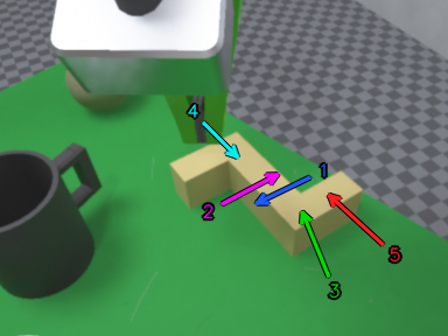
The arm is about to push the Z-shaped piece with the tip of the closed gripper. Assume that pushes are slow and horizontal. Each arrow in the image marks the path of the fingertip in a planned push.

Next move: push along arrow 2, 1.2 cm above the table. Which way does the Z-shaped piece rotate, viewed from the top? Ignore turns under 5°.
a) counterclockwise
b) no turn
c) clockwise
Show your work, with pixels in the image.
The push goes from [222, 203] to [277, 174].
In the image, it goes mostly right.
The center of mass is at [263, 190]. Projected to the push's height, it's at [263, 195].
The push's line passes above the center of mass.
Pushing right, above the center of mass, turns it clockwise.
Answer: c
